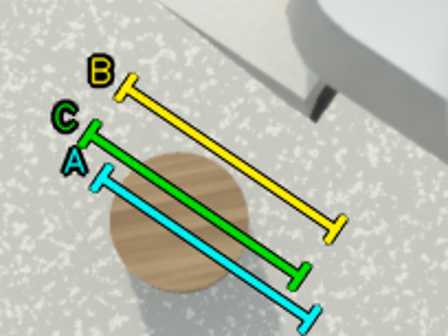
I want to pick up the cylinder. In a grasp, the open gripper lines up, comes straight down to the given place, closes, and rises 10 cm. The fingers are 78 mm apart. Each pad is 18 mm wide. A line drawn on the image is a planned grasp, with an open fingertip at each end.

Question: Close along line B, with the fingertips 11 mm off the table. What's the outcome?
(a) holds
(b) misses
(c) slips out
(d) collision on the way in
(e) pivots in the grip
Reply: c
